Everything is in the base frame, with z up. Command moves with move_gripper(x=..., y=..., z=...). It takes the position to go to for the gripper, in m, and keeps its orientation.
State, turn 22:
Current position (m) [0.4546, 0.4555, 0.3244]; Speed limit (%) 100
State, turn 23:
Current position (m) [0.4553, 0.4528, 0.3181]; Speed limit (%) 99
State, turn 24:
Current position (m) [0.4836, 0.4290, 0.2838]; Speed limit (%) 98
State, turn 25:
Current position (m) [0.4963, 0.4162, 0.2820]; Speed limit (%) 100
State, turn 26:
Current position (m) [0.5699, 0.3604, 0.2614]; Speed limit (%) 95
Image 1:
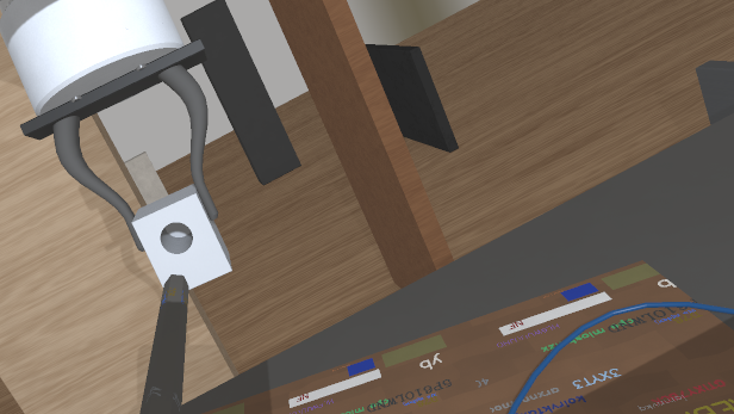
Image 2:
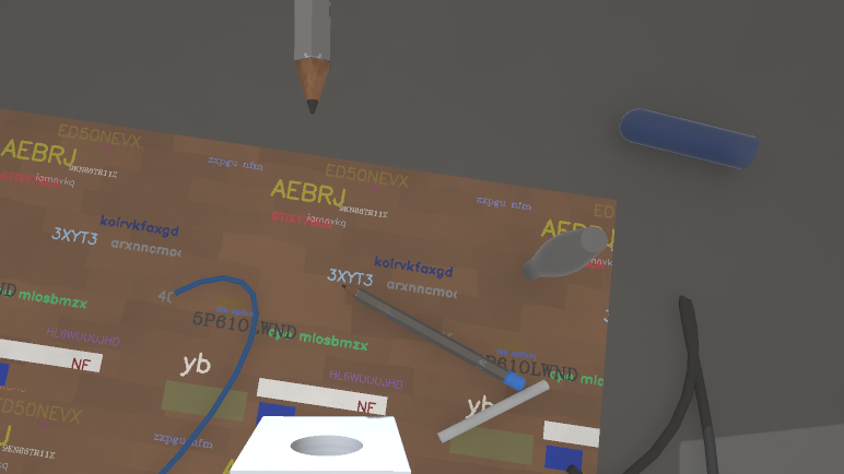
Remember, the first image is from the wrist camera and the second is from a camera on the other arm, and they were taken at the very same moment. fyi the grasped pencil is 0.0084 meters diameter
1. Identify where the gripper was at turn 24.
[0.4836, 0.4290, 0.2838]
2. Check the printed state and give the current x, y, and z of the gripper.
[0.5699, 0.3604, 0.2614]
